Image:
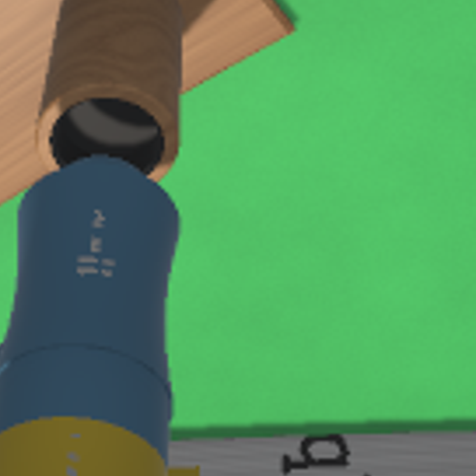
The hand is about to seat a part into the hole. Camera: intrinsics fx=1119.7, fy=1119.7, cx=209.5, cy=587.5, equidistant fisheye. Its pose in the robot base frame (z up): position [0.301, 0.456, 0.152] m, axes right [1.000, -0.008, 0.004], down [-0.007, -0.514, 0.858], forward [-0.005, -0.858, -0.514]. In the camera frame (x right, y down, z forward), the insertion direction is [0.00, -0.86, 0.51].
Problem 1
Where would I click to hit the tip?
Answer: [102, 191]

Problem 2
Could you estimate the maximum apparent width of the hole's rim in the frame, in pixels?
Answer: 105

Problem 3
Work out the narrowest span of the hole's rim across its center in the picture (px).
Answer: 82

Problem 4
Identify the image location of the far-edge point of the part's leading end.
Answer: [98, 225]

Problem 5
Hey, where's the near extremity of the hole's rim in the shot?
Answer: [111, 101]

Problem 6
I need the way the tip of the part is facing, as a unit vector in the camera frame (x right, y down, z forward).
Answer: [0.01, -0.88, 0.48]

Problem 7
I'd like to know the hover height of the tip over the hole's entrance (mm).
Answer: 9.6

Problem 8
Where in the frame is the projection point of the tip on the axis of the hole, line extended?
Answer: [102, 190]

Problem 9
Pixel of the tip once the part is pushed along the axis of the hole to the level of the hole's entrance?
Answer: [107, 145]

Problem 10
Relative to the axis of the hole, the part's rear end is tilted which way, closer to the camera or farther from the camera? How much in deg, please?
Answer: 2.1° farther

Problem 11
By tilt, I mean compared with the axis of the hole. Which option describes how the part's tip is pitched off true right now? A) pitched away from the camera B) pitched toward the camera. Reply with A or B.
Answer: B

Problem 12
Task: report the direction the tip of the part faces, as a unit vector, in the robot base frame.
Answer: [0.01, 0.03, -1.00]

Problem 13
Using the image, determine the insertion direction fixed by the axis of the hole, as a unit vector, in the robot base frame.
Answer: [0.00, 0.00, -1.00]

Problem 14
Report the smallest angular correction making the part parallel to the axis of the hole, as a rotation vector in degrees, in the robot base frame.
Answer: [-2, 1, 0]
